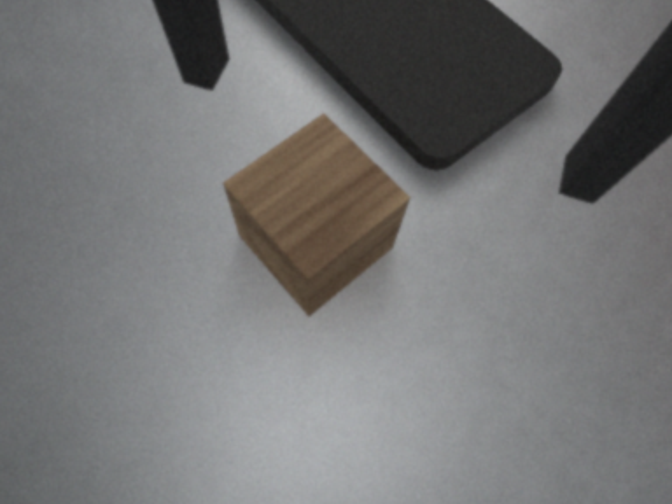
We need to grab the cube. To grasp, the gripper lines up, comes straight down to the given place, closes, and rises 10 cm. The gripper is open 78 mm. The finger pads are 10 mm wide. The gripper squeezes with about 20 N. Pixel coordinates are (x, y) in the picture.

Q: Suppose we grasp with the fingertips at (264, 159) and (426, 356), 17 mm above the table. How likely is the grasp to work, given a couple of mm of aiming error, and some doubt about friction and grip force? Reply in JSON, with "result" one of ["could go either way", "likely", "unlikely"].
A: {"result": "likely"}
